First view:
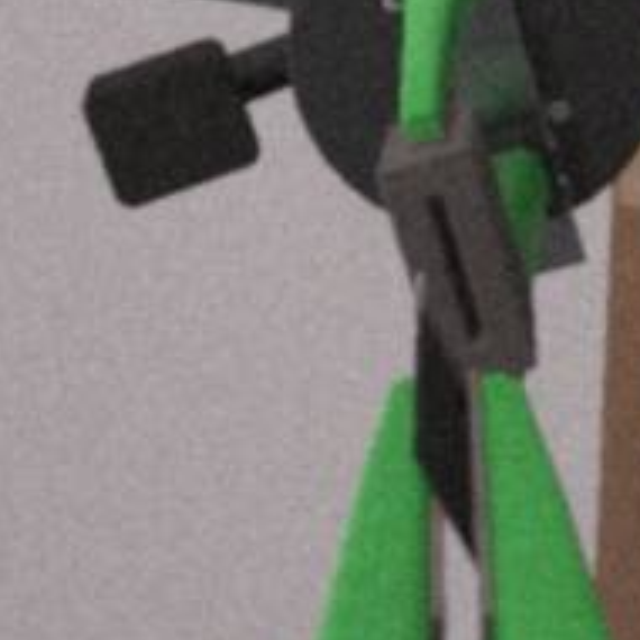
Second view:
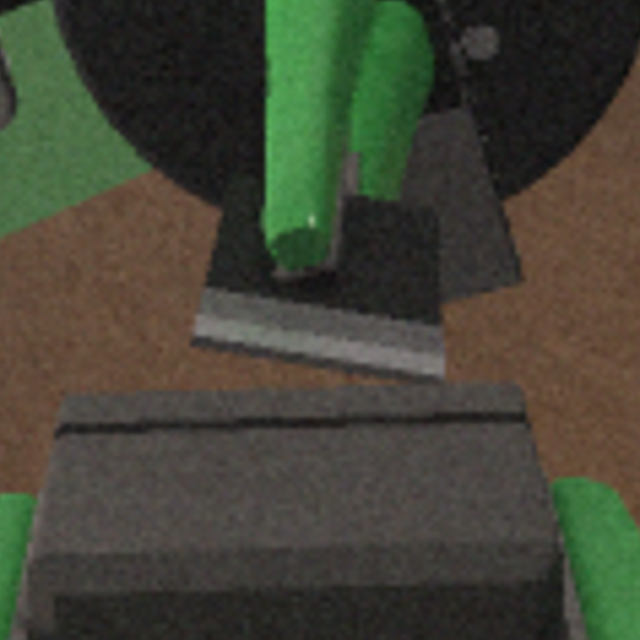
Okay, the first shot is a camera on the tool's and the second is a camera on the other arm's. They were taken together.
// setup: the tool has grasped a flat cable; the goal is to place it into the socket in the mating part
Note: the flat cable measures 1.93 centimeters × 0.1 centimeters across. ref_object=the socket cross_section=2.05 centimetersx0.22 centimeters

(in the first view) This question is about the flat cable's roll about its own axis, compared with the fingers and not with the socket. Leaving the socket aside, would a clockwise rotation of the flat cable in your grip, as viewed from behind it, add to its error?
No

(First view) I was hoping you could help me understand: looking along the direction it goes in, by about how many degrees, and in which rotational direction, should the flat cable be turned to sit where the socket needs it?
10° clockwise

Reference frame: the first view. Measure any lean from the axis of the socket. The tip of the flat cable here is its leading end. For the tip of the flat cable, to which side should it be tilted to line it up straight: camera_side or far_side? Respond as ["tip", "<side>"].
["tip", "far_side"]

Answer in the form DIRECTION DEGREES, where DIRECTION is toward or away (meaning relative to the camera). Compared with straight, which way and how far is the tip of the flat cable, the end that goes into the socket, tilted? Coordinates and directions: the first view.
toward 3

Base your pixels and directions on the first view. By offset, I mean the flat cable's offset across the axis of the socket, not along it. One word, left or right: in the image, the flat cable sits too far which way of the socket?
right

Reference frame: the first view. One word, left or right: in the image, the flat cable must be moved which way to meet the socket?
left

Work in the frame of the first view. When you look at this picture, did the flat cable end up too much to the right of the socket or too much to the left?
right

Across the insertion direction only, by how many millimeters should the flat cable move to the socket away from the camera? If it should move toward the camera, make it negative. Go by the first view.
-2 mm

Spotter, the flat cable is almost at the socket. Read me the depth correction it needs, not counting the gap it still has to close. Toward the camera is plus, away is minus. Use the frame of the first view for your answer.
+2 mm

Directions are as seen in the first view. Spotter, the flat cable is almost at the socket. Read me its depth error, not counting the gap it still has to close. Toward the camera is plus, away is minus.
-2 mm

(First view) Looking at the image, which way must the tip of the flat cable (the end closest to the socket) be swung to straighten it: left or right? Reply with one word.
right

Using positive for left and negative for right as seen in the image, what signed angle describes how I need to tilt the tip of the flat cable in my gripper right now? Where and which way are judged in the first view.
-3°

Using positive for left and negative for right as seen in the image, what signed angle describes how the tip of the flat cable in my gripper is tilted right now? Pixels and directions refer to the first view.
3°
